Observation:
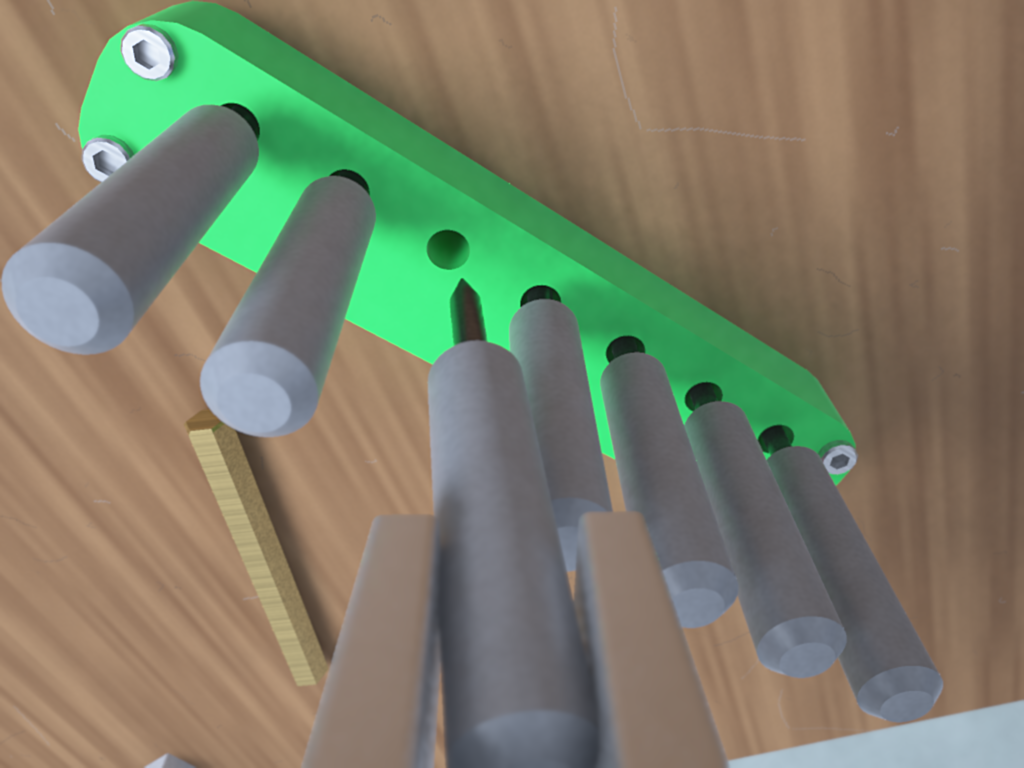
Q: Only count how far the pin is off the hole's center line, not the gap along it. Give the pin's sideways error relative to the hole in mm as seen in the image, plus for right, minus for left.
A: +2.3 mm

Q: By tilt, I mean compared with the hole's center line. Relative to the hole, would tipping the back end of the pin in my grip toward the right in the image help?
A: No

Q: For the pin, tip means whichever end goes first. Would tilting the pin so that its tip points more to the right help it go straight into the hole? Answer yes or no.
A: yes

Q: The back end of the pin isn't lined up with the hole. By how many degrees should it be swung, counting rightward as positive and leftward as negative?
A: -5.4°

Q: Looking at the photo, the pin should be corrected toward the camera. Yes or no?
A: No

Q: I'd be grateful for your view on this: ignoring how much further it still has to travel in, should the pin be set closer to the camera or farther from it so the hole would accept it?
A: farther

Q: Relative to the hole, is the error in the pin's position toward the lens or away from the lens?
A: Toward the lens
